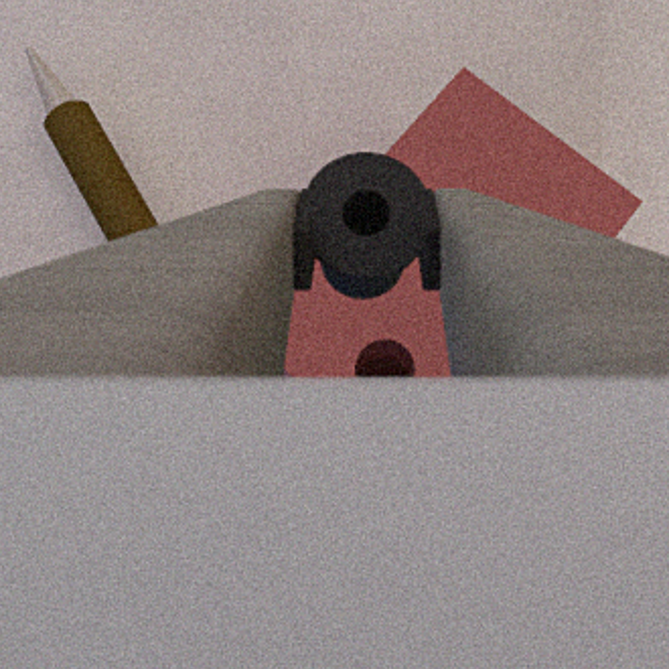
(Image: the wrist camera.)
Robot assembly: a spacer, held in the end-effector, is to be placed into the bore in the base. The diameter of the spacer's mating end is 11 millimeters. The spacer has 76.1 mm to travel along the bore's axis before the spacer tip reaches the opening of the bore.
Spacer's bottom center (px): [362, 257]
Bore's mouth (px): [385, 369]
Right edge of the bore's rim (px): [415, 369]
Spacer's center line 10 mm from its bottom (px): [364, 235]
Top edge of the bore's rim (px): [384, 339]
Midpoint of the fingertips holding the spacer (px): [366, 216]
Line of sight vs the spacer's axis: 16°
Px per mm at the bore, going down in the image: 5.2
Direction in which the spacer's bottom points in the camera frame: [-0.03, 0.37, 0.93]
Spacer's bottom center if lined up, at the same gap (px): [394, 272]
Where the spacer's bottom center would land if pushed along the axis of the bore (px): [364, 359]
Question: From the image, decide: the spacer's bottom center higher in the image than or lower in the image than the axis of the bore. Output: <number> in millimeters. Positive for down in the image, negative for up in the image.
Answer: -1.9
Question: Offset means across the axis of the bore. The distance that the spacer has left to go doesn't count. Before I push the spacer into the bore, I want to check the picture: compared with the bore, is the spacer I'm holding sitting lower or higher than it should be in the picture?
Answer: higher
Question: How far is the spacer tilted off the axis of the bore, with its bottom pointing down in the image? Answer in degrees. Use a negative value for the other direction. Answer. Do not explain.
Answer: 1
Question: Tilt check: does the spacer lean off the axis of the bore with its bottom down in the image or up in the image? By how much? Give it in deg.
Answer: 1° down
